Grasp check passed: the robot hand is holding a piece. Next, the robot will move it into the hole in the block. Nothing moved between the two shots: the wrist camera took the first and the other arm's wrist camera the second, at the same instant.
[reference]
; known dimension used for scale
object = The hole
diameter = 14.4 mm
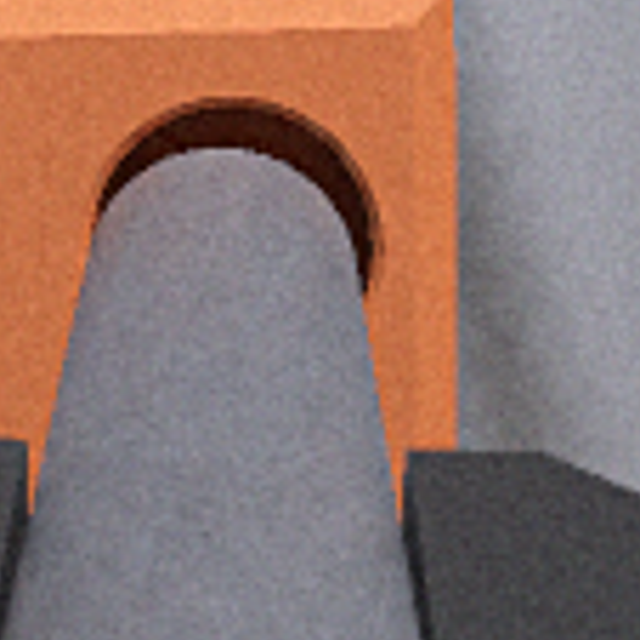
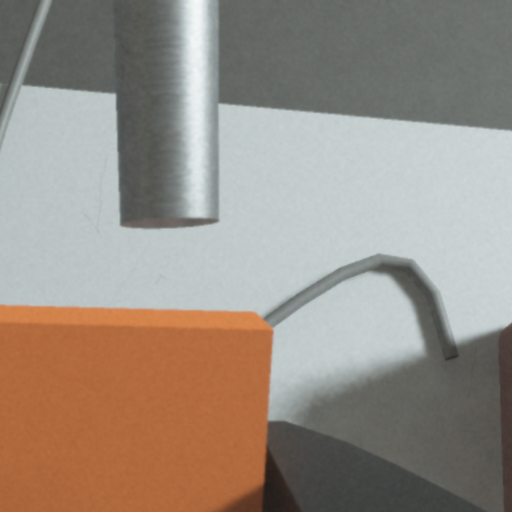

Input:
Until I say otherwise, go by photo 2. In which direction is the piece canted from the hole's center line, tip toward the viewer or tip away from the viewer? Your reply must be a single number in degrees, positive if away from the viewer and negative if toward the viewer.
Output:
1

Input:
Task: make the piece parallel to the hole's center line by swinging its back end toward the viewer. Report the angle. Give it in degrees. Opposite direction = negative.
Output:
-1

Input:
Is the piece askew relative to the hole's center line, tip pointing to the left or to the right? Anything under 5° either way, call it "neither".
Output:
neither

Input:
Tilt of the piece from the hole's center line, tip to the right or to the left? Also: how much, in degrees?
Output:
3° right
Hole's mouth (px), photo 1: [230, 252]
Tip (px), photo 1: [220, 285]
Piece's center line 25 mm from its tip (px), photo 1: [217, 415]
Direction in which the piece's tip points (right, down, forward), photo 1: [0.02, -0.31, 0.95]
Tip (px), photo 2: [169, 223]
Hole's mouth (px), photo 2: [166, 310]
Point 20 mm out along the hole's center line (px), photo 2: [172, 150]
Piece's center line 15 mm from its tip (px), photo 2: [166, 98]
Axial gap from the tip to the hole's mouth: 11 mm
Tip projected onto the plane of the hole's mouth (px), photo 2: [165, 310]
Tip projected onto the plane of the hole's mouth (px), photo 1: [226, 253]

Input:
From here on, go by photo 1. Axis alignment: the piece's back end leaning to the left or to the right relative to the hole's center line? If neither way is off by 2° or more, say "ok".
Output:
ok

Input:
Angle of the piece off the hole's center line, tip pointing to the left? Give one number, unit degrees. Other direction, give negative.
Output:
1

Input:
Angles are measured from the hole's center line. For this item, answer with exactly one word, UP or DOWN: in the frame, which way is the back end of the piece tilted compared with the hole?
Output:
DOWN

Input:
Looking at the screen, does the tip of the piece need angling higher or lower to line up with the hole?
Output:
Lower
